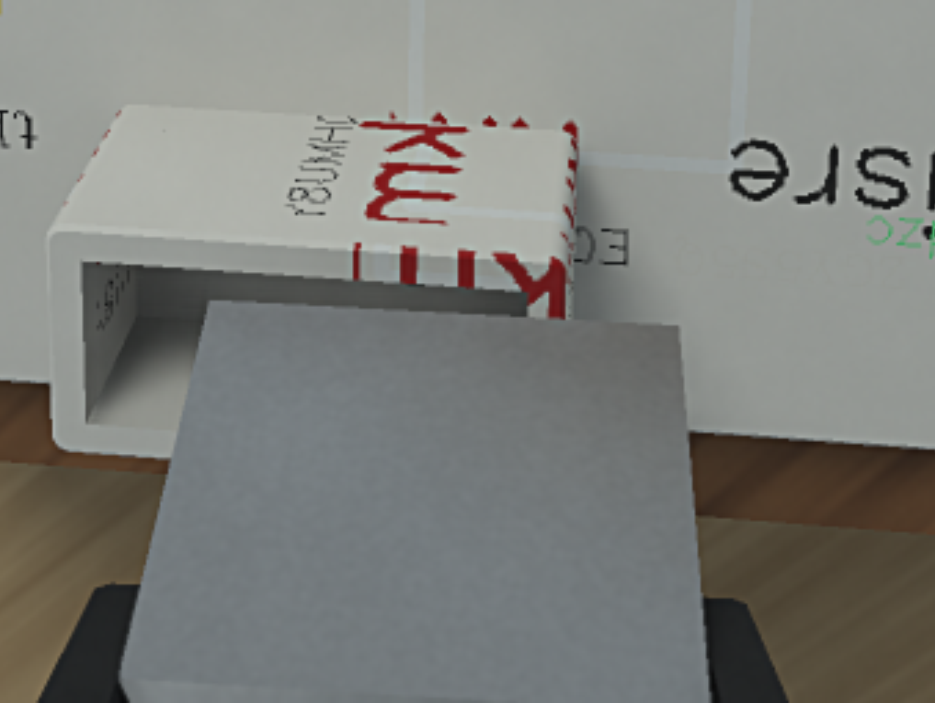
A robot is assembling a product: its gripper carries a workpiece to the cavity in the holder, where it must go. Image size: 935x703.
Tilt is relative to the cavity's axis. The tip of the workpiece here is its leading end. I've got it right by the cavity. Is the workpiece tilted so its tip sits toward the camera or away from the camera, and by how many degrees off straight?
Tip toward the camera, 9°
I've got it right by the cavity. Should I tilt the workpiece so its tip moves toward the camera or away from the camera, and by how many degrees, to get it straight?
Tip away from the camera, 9°
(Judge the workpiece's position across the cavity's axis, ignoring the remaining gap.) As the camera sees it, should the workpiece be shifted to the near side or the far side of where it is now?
the far side
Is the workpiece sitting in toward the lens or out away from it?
in
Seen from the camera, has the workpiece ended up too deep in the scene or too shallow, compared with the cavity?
Too shallow
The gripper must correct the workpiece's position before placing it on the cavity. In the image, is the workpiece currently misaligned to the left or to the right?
To the right
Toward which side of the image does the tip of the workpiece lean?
Left
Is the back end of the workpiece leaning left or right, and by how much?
Right, 5°
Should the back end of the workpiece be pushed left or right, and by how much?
Left, 5°
